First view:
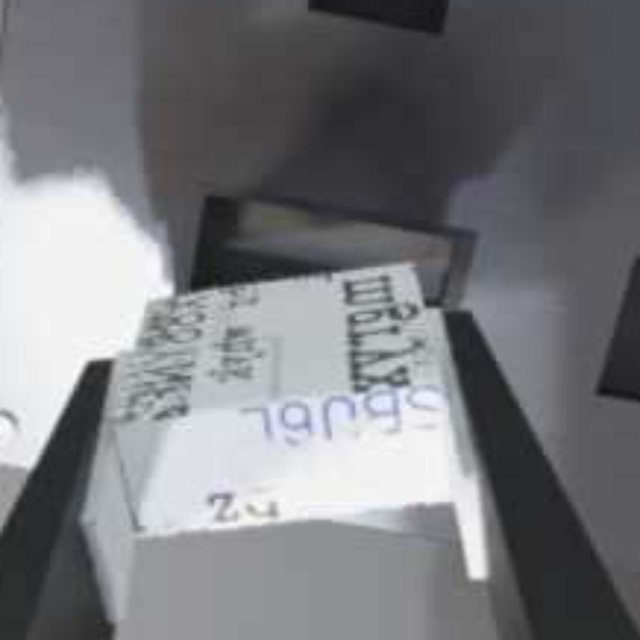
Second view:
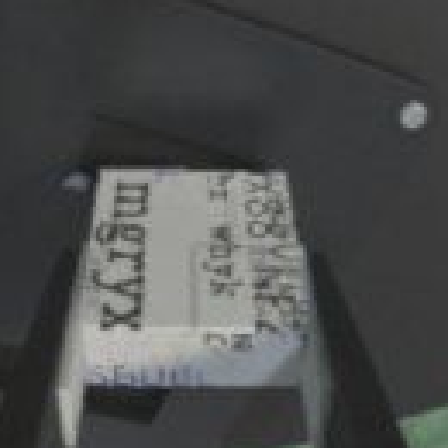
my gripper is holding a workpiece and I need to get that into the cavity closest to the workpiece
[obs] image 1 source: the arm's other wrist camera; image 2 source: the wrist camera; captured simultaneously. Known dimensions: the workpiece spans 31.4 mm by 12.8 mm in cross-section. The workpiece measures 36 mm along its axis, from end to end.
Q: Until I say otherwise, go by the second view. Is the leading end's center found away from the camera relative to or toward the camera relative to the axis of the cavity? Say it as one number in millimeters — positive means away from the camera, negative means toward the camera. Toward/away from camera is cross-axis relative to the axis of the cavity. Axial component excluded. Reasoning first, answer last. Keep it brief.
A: The second view: leading end at [192, 199], cavity at [166, 175]
The first view: leading end at [286, 330], cavity at [321, 272]
Let g be the gap along the axis, d the offset away from the second view's camera, and s the offset to the right in the second view
s ≈ 4.8 mm
In the second view it looks 4.1 mm out along the axis: 0.6 g + 0.8 d - 0.02 s = 4.1
In the first view it looks 6.7 mm out along the axis: 0.31 g - 0.95 d + 0.08 s = 6.7
Solving: g = 11.1 mm, d = -3.0 mm
=> -3.0
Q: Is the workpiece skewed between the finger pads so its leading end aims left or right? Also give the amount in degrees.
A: 0°
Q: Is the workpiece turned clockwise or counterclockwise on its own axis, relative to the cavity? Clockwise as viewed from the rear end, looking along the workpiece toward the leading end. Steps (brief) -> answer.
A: Across its leading end, its midline runs from [105, 198] to [278, 201]
Matched to the cavity, that would run from [108, 175] to [271, 222]
So it's rolled about 19° counterclockwise
=> Counterclockwise
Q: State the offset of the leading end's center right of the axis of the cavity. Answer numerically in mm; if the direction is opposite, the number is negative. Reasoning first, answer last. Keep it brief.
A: Leading end at [192, 199], cavity at [166, 175]
Gap along the axis ≈ 11.1 mm
Pushed straight in, it lands at [192, 162]
Its miss has a component of 25.6 px right
Scale that way ≈ 5.33 px/mm
Offset = 25.6 / 5.33 = 4.8 mm
=> 4.8
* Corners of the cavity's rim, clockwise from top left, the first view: [204, 196], [459, 244], [435, 345], [186, 300]
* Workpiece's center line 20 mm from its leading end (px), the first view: [285, 395]
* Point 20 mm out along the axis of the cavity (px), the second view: [163, 246]
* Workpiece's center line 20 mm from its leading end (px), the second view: [192, 279]
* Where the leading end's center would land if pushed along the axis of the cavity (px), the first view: [287, 300]
